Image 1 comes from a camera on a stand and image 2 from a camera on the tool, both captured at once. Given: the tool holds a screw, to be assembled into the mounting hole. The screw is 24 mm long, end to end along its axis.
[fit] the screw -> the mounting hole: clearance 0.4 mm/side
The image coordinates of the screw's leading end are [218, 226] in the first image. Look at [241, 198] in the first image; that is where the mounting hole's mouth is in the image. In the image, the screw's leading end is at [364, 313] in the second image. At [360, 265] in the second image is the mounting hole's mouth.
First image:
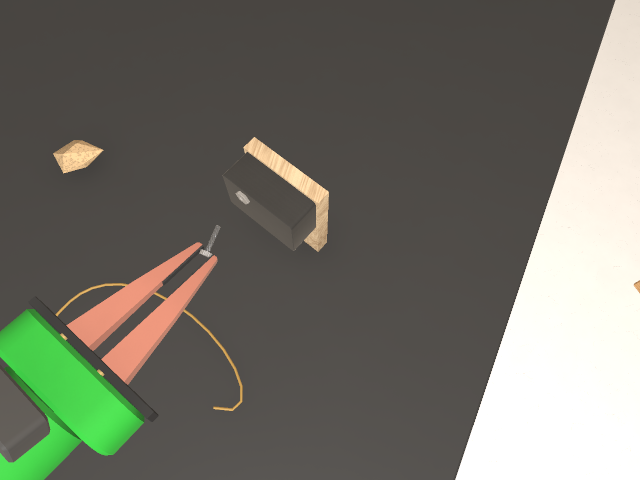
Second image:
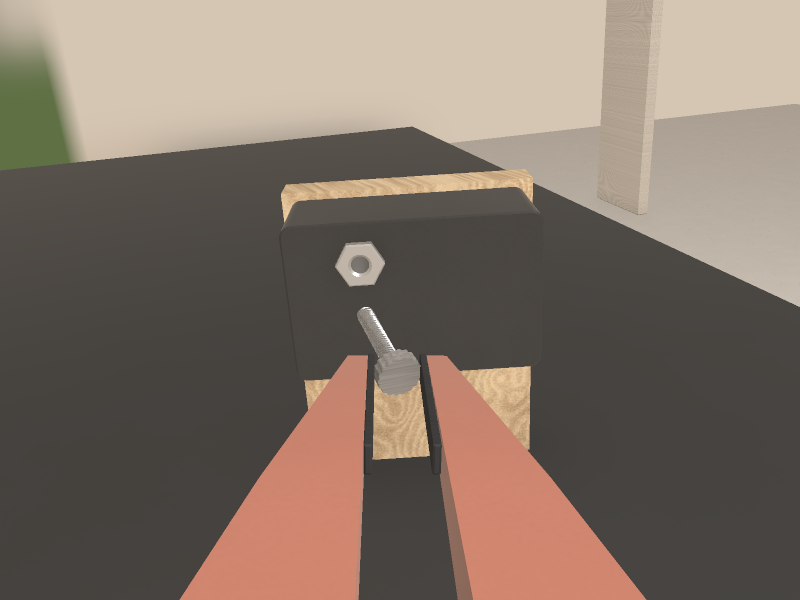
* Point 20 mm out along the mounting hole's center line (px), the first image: [223, 216]
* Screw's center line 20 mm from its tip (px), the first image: [207, 250]
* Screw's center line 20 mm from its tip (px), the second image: [393, 365]
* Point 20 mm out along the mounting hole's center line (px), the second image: [357, 294]
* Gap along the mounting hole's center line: 27 mm
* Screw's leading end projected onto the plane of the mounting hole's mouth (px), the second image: [367, 272]
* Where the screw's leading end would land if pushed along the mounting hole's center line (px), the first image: [243, 201]
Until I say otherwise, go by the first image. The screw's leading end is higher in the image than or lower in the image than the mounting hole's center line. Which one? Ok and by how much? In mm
Lower, 2 mm
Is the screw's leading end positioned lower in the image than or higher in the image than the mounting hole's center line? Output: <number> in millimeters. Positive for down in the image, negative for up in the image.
2
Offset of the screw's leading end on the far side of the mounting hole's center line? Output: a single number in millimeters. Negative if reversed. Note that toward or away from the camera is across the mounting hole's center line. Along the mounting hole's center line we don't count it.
1
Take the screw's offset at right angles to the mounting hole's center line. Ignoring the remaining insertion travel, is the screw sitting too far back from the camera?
Yes.
